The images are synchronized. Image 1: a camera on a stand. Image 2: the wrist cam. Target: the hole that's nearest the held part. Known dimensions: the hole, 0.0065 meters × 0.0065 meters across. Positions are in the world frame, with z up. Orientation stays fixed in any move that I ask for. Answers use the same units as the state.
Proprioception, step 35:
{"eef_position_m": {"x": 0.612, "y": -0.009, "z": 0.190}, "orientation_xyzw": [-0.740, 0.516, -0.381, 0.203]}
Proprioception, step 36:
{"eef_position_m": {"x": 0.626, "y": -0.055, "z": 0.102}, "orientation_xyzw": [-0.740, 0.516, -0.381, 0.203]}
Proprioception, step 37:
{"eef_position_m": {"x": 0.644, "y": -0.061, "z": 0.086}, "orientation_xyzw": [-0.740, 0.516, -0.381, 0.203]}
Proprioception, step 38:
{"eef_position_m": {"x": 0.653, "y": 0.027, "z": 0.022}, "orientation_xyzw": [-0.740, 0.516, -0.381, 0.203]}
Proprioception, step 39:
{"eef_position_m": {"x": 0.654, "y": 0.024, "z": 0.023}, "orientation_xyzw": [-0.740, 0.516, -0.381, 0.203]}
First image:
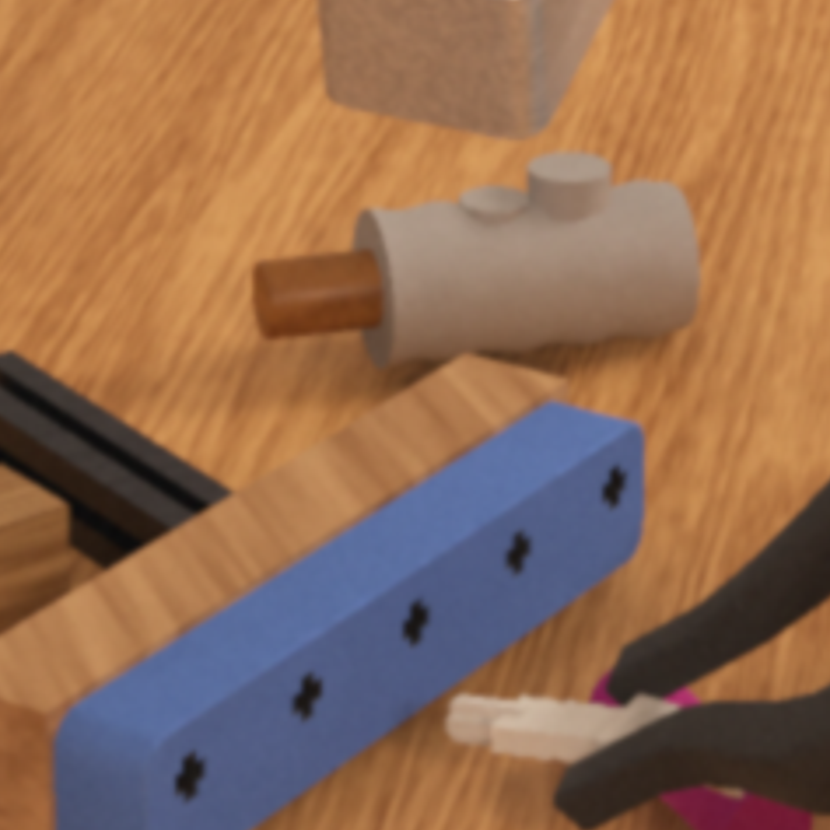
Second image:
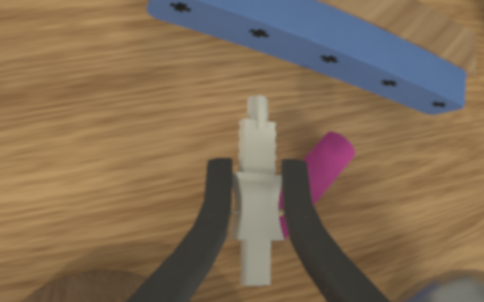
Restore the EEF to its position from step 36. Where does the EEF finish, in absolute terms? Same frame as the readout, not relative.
{"x": 0.626, "y": -0.055, "z": 0.102}
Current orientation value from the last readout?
[-0.740, 0.516, -0.381, 0.203]
